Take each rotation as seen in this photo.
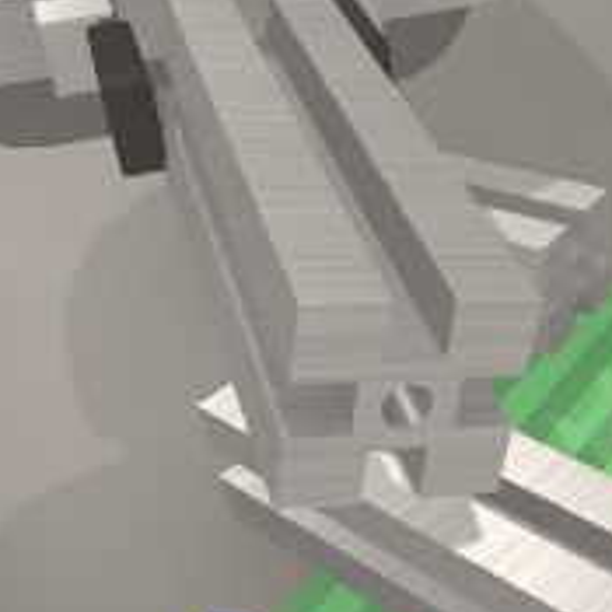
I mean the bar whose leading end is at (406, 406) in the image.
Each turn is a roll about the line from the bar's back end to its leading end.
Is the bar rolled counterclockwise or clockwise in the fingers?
clockwise
